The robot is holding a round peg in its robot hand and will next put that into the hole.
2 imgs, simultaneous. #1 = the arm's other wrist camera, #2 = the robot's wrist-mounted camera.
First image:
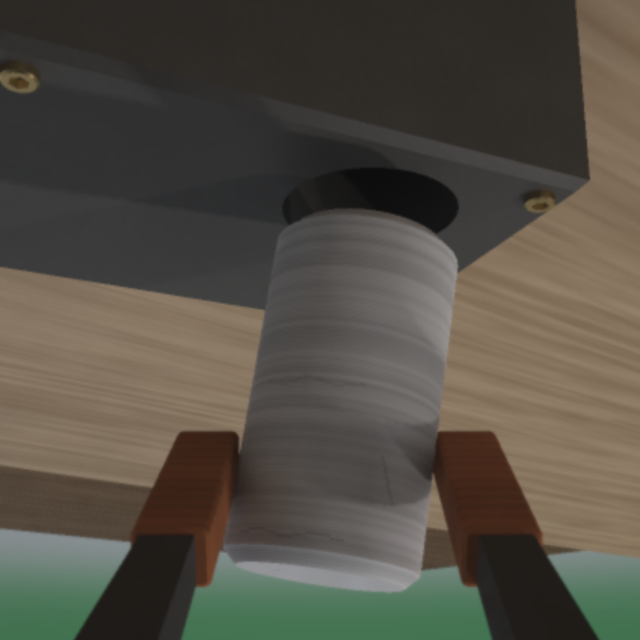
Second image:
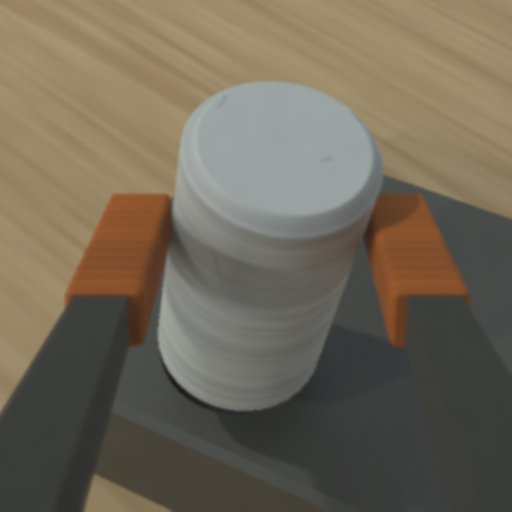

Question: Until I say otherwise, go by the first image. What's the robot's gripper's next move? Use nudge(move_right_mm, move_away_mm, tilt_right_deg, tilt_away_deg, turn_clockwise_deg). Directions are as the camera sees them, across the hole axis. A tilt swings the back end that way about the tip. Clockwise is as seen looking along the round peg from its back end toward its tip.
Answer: nudge(0.3, 4.6, 8, 0, 0)
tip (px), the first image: (368, 245)
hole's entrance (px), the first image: (370, 211)
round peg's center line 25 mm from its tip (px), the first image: (345, 400)
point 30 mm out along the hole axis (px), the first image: (372, 390)
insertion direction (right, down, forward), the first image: [0.00, -0.96, 0.29]
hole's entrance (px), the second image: (237, 341)
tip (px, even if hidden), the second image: (238, 341)
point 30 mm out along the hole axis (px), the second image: (233, 244)
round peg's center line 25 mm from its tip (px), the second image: (258, 257)
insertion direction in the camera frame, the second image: [0.00, 0.66, 0.75]
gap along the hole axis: 8.1 mm
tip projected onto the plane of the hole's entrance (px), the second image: (239, 364)
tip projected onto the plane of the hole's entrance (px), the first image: (368, 197)
